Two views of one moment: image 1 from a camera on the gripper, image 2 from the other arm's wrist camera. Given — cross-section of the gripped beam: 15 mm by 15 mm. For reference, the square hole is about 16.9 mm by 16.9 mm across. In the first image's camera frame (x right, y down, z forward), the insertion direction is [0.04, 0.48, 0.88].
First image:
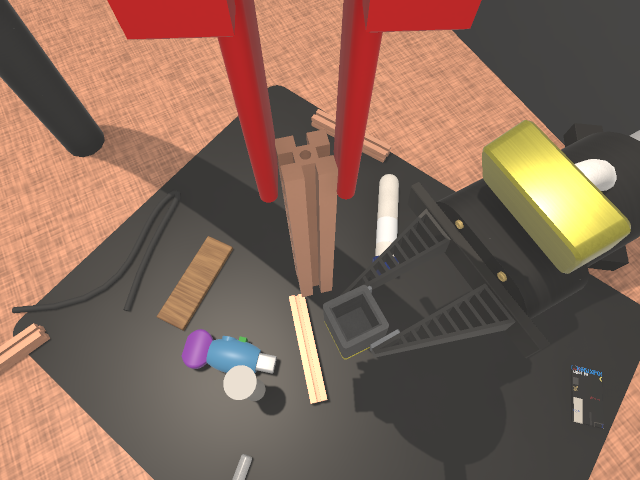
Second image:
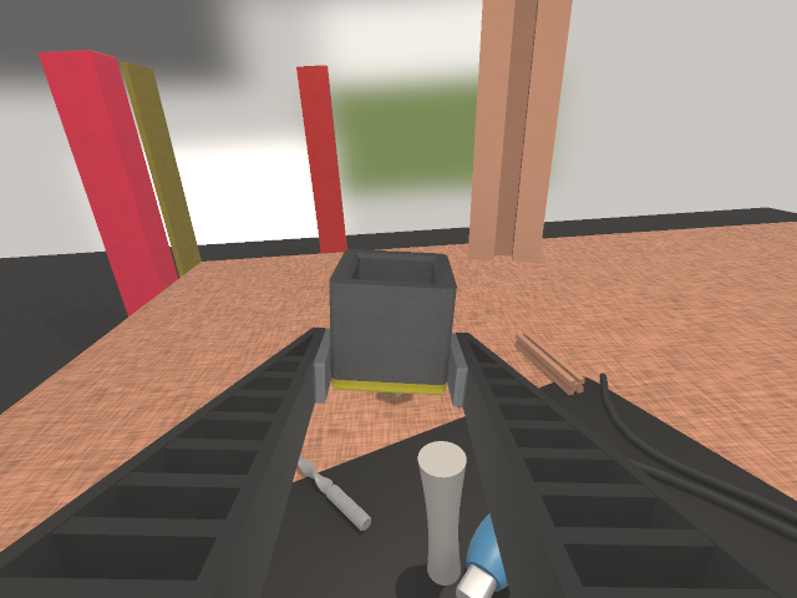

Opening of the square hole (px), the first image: (355, 315)
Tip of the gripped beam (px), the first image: (313, 279)
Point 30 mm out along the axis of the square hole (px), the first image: (357, 292)
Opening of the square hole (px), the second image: (394, 266)
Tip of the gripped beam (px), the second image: (502, 251)
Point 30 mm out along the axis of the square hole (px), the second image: (401, 110)
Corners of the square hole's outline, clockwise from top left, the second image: (359, 253), (432, 257), (437, 281), (349, 277)
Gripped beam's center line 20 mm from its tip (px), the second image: (511, 161)
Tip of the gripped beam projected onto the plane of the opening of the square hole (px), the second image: (501, 258)
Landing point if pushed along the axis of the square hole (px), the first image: (313, 281)
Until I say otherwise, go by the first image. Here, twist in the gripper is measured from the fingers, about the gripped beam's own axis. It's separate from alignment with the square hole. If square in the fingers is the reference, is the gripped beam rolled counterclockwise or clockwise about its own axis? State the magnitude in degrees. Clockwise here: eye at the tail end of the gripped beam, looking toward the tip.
11 degrees counterclockwise
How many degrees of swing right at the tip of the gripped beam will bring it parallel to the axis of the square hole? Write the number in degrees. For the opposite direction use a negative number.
2
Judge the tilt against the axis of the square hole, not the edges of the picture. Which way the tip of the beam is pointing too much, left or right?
It points too much to the left.
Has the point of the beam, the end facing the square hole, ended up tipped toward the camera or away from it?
Away from it
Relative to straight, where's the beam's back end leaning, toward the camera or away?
It's leaning toward the camera.
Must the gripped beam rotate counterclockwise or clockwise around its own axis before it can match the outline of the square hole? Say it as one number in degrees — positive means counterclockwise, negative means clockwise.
12
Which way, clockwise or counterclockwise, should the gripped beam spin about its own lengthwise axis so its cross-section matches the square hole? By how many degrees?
12 degrees counterclockwise
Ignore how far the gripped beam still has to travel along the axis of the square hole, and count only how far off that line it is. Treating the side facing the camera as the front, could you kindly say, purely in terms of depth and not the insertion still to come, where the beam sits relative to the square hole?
Behind it
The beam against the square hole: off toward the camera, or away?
away
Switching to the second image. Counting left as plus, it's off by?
-23.4 mm
